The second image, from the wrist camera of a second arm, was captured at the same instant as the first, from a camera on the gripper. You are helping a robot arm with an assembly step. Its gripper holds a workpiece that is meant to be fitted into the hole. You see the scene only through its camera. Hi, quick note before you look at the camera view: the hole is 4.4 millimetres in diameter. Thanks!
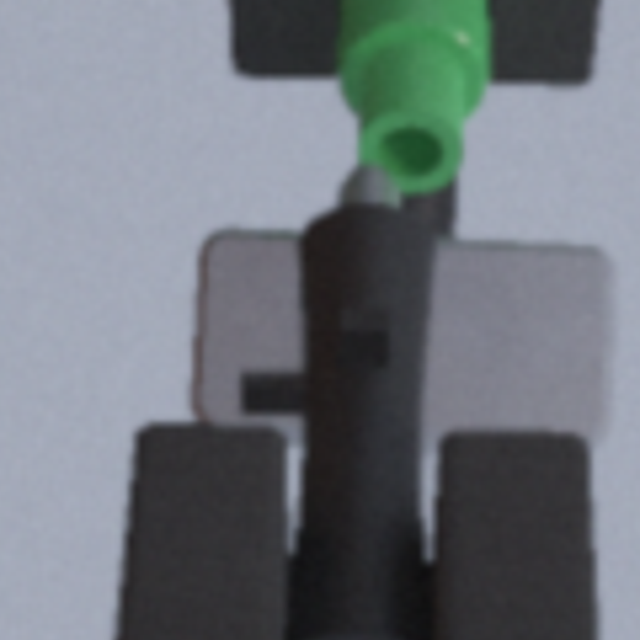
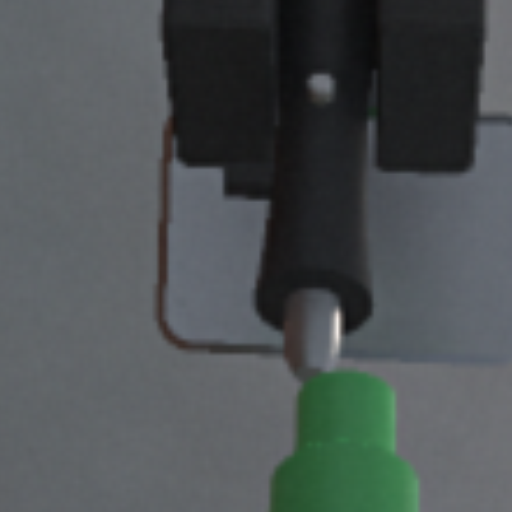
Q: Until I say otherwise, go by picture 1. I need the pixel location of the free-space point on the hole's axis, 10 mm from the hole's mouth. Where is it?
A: [407, 260]
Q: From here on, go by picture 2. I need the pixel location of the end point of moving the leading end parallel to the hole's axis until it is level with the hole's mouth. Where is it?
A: [308, 405]
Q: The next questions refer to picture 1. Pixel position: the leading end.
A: [368, 174]
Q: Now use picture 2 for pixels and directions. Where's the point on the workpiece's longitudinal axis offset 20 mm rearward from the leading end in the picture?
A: [320, 154]
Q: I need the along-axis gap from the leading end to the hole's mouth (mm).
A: 2.7 mm
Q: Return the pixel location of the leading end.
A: [309, 375]
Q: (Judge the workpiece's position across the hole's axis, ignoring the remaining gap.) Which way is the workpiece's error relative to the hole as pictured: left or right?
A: Left
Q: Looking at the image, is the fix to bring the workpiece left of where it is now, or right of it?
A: The fix is to bring it right.
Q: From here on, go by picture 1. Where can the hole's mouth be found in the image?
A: [410, 152]
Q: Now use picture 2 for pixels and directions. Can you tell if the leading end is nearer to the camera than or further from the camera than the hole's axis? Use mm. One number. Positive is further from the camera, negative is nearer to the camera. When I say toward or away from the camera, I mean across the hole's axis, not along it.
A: 0.4
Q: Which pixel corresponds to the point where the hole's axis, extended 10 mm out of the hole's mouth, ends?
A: [348, 295]
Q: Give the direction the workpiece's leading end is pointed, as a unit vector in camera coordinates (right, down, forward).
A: [-0.03, 0.86, -0.51]
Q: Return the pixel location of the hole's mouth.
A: [346, 402]
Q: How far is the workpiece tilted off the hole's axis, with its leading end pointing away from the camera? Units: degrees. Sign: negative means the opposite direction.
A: 7
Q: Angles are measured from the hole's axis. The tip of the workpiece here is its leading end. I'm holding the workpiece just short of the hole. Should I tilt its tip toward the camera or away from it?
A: Toward the camera.
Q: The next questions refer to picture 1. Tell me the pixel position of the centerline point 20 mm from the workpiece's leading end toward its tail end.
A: [362, 433]
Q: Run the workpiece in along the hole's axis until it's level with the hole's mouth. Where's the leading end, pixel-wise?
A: [370, 146]
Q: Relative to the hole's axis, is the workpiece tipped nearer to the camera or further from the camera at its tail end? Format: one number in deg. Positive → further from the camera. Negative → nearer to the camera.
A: 7
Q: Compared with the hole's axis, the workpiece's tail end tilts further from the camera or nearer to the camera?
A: further
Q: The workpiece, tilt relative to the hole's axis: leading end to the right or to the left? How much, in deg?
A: left, 1°
